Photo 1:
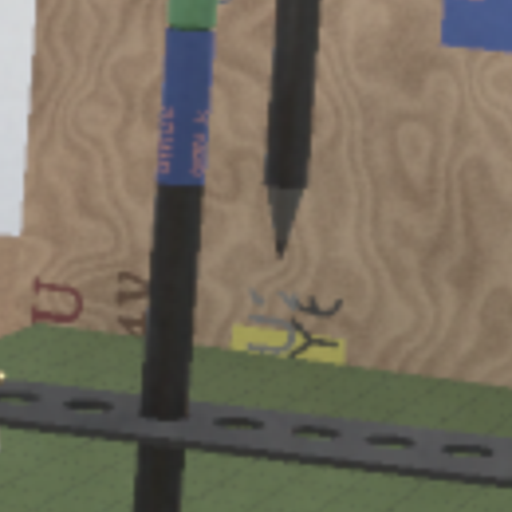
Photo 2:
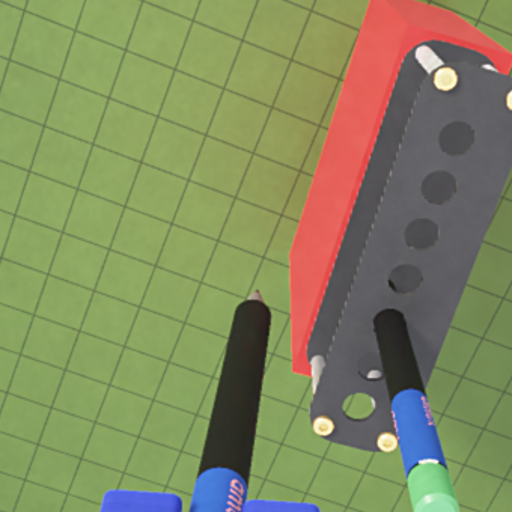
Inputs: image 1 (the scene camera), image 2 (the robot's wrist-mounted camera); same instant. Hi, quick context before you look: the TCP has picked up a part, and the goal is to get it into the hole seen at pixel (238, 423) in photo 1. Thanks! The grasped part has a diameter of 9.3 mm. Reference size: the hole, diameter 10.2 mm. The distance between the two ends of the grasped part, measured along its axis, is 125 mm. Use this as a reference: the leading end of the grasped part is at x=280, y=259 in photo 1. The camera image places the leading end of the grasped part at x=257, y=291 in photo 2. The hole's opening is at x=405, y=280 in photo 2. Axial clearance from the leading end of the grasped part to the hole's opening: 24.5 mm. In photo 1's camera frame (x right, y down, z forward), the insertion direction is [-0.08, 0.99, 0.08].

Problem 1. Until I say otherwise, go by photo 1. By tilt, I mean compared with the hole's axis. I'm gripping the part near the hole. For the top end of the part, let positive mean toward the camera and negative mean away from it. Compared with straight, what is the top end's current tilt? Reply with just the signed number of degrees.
-3
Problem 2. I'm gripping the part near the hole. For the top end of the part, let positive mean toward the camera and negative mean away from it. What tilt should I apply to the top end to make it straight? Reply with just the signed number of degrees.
3
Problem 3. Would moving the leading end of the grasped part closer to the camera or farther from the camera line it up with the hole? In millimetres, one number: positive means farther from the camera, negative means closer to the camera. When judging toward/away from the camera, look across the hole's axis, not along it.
-42.8
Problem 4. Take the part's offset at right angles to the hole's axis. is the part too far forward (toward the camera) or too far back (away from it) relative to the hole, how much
too far back, 42.8 mm
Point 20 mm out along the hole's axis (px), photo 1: x=246, y=319
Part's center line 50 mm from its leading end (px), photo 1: x=298, y=14
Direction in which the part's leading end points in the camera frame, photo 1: [-0.08, 1.00, 0.02]
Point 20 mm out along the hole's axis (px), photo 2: x=415, y=310
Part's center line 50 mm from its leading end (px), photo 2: x=239, y=390
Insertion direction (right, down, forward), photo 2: [-0.01, -0.32, 0.95]
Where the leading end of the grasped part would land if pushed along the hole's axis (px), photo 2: x=259, y=255
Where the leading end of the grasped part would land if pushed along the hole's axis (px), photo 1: x=271, y=376
